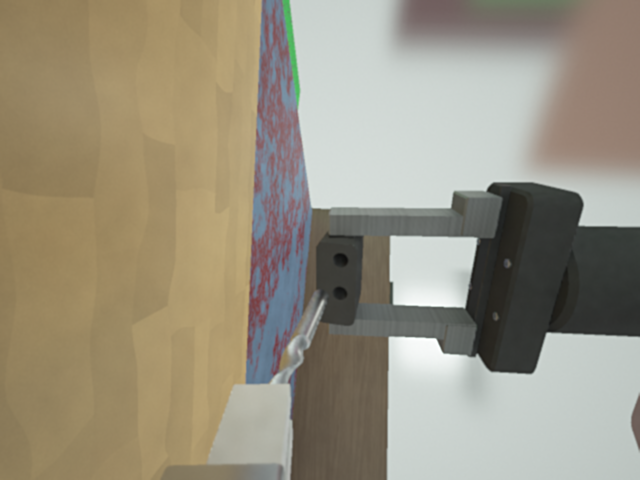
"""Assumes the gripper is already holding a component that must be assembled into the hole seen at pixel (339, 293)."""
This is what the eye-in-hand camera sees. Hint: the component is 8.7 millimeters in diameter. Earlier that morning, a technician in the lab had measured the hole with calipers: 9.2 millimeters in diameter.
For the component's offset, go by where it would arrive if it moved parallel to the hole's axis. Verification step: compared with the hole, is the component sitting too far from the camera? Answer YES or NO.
NO
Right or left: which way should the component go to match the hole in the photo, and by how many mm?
Right, 9 mm
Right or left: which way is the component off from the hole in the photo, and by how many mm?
Left, 9 mm
